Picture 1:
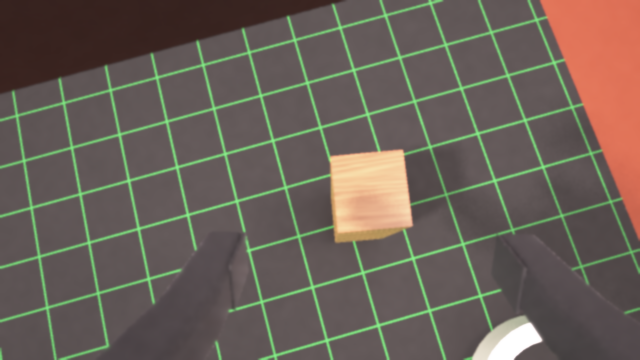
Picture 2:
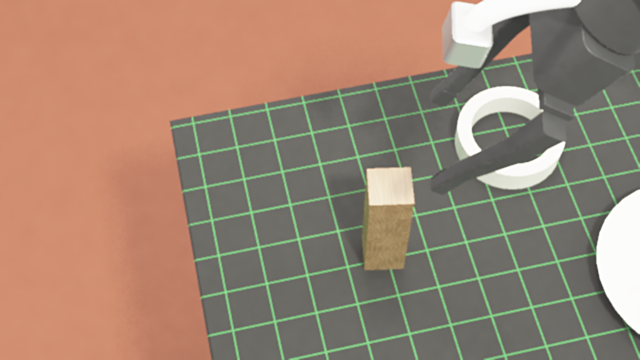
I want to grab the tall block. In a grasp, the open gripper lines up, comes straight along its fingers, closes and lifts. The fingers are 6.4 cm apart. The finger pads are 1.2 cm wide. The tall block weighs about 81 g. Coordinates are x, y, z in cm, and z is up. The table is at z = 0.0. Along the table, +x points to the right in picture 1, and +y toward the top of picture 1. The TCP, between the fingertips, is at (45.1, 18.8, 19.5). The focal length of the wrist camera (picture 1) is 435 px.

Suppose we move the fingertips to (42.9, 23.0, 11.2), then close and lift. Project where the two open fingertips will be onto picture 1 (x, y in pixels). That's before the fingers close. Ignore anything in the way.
(238, 164) and (374, 164)

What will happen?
A finger hits the tall block on the way in.

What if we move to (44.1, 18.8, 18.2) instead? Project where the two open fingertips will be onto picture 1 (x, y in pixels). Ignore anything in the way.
(222, 252) and (441, 255)

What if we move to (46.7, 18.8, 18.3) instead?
(312, 252) and (536, 254)
